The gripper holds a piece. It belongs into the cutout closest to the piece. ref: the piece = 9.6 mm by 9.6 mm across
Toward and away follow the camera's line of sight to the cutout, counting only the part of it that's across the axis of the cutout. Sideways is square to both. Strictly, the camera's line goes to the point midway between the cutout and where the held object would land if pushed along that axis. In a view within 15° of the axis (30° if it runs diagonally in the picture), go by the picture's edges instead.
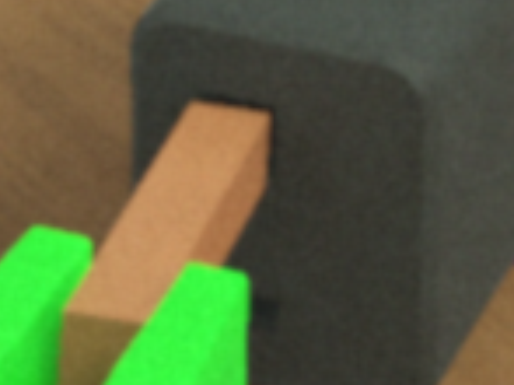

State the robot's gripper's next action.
Swing the piece's rear end 2° to the left and 14° away from the viewer, pivoting on its tip. Then push it straight in.
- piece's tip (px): (227,145)
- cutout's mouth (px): (237,134)
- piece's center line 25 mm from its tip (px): (180,225)
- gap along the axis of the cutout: 3 mm
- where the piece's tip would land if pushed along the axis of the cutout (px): (236,134)
